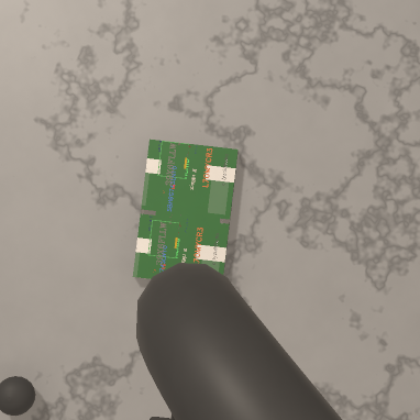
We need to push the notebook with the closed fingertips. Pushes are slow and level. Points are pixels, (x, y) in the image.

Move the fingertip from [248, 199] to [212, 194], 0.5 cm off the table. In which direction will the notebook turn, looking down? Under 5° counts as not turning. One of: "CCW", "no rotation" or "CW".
CCW
